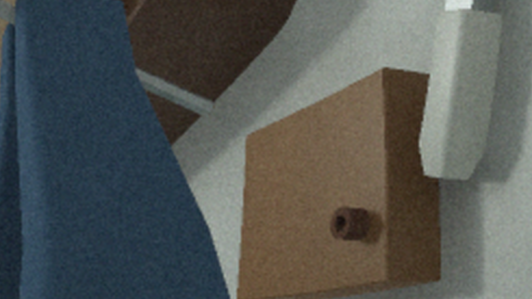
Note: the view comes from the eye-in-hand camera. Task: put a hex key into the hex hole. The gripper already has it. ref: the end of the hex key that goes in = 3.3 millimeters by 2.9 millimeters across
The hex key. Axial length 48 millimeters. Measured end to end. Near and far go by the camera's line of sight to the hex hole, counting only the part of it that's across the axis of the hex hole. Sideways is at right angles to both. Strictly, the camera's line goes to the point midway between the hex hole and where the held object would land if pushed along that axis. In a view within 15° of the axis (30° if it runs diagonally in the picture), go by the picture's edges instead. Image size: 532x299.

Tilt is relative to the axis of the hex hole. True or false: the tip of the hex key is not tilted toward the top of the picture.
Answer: True

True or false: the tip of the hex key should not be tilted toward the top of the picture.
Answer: False

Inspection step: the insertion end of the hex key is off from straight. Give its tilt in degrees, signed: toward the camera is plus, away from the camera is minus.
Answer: 10°

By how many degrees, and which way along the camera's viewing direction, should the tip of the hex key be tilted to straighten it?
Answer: 10° away from the camera

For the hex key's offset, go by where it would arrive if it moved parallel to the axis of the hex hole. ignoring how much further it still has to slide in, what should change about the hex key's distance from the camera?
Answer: make it closer

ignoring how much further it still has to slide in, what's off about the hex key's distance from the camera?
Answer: it's too far

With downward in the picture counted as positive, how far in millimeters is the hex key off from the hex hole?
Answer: -19.2 mm

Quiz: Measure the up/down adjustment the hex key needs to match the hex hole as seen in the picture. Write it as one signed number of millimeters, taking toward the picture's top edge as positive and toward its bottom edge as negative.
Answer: -19.2 mm
